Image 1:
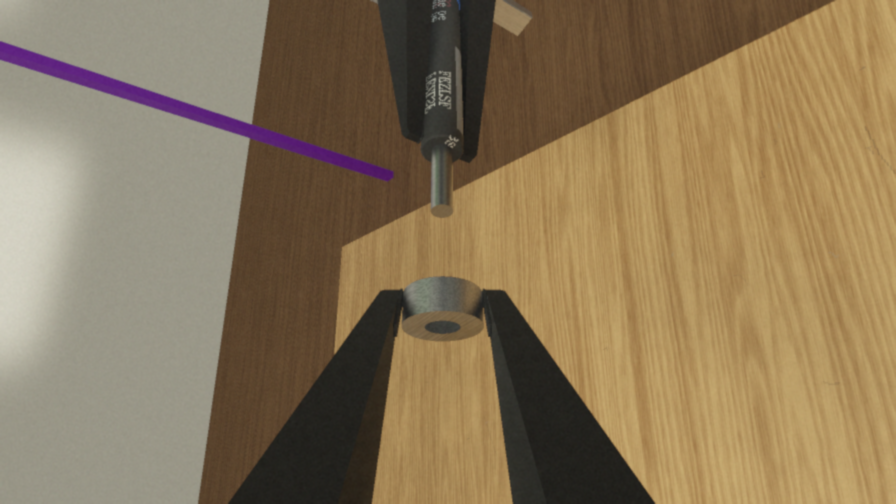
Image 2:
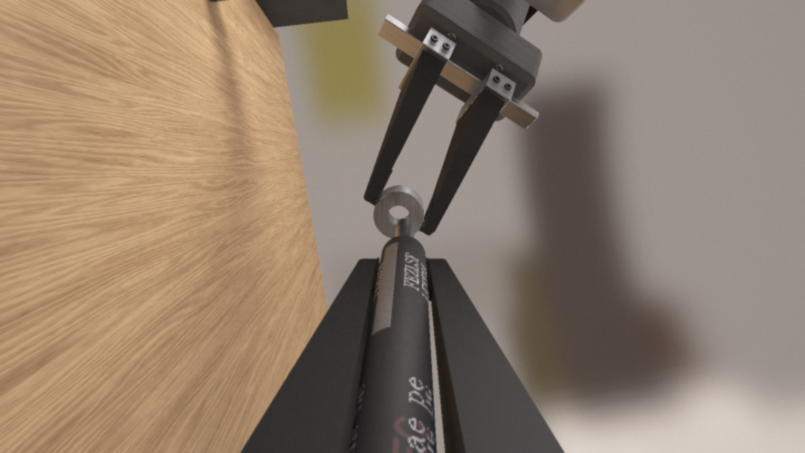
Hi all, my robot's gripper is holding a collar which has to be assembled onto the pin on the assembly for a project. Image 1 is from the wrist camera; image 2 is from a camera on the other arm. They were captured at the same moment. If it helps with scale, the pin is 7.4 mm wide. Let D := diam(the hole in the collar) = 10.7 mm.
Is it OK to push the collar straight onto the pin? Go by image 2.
Not yet. Move the collar 0.0032 m to the right and 0.0058 m nearer to the camera. Then slide it straight on.
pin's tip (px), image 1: (441, 211)
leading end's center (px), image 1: (442, 294)
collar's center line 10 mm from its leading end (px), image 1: (442, 324)
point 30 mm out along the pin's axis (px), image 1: (441, 294)
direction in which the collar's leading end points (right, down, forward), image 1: [0.00, -0.86, 0.51]
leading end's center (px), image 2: (398, 216)
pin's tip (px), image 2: (405, 226)
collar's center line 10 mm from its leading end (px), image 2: (399, 209)
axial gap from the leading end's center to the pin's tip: 0.0266 m
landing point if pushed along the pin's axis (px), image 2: (396, 239)
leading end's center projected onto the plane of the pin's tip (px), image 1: (442, 222)
